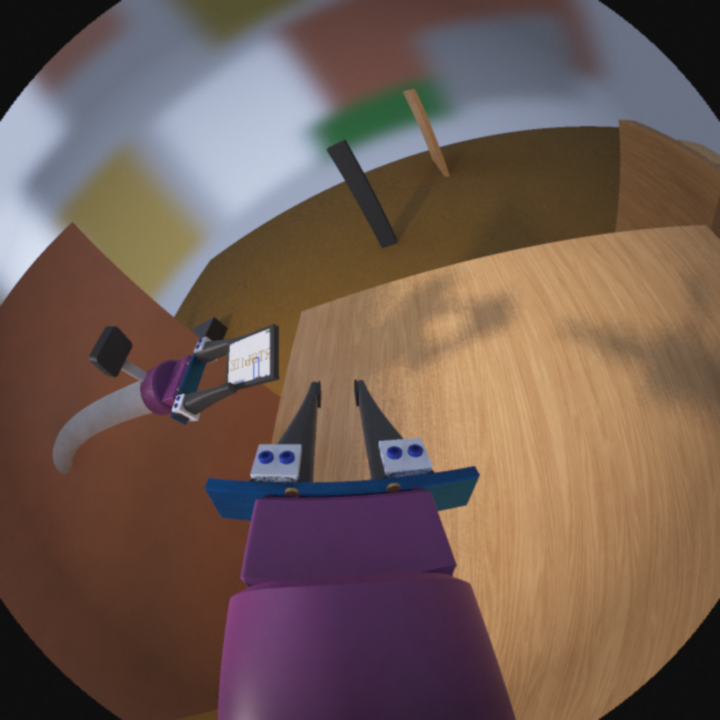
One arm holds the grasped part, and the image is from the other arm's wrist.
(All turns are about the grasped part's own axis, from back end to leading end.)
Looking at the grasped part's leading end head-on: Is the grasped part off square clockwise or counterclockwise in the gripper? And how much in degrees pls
Counterclockwise, 18°
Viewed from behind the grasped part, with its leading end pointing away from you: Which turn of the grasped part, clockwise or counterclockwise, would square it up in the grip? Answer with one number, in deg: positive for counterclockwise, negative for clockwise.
18
